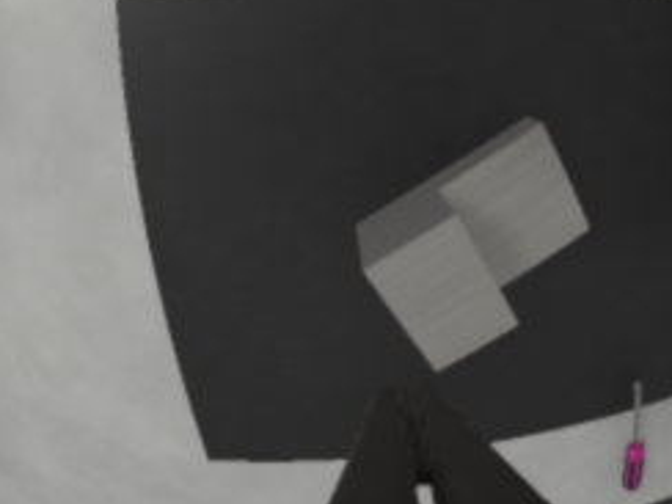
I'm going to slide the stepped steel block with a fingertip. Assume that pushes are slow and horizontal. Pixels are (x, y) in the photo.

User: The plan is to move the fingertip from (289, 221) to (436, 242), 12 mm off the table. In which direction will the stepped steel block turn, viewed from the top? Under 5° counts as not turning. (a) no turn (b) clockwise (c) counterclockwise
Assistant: a

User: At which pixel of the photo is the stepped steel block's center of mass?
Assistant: (461, 250)
